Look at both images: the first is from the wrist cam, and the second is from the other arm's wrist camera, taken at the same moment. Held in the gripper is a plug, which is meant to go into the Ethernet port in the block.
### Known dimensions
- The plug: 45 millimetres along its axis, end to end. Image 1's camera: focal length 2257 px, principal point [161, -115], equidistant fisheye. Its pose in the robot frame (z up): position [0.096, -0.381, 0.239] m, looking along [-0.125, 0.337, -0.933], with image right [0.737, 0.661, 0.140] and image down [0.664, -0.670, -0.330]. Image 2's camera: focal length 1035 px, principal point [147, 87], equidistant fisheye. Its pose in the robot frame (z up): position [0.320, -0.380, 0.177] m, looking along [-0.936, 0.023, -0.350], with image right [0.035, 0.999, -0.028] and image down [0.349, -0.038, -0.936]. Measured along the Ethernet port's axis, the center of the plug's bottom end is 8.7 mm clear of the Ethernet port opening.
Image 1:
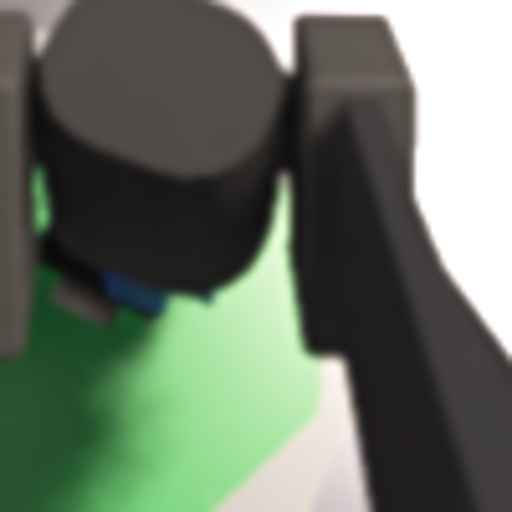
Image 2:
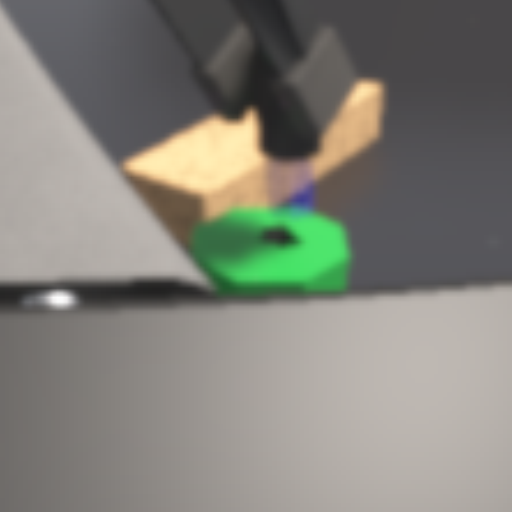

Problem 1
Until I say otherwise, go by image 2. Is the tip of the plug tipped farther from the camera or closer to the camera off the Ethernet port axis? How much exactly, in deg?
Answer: closer, 8°

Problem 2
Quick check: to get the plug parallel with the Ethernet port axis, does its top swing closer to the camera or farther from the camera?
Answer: closer

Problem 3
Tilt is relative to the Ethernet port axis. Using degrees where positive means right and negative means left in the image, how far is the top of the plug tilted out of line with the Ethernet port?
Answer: -4°

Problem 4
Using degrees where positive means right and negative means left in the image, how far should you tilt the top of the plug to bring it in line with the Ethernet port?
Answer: 4°

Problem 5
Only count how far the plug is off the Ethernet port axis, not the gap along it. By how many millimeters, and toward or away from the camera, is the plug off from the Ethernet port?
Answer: 3 mm toward the camera.
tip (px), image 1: [161, 247]
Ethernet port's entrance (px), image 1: [108, 254]
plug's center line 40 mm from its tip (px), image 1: [161, 96]
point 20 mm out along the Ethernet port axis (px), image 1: [139, 209]
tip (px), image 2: [291, 210]
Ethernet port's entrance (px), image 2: [282, 235]
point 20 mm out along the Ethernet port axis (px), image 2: [284, 165]
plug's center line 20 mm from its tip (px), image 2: [288, 133]
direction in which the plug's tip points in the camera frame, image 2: [0.07, 0.98, 0.21]
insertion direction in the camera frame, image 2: [0.03, 0.94, 0.35]
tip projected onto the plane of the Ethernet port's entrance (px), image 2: [290, 241]
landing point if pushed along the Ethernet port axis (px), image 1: [147, 265]

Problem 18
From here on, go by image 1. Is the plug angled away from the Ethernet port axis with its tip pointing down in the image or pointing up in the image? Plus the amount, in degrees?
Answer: down, 4°

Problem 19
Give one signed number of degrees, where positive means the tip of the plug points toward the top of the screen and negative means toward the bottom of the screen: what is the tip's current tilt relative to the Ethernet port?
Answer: -4
